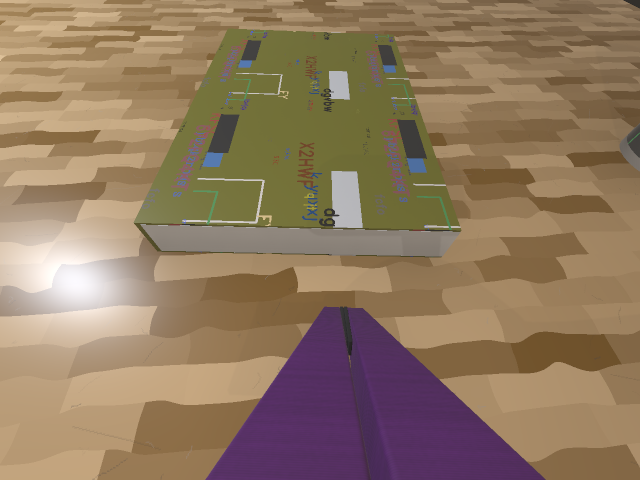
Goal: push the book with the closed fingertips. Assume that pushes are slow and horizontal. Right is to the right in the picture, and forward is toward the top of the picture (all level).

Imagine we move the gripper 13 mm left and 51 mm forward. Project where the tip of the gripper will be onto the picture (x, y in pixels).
[310, 205]

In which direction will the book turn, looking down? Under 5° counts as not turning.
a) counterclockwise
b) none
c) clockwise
b

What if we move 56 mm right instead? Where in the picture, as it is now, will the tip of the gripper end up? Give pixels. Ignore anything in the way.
[497, 314]
